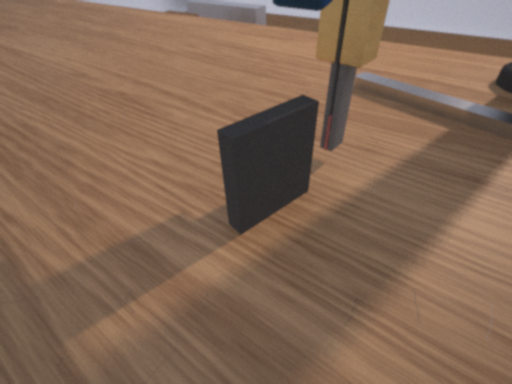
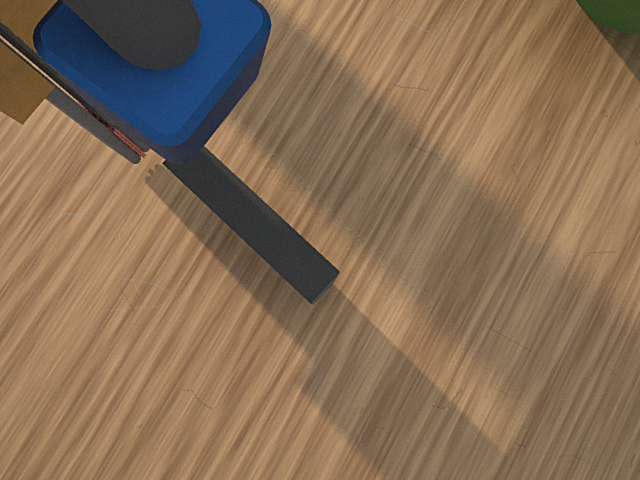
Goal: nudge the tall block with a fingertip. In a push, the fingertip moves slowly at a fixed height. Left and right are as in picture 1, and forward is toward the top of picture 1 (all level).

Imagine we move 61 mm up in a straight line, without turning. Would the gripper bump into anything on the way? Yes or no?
No
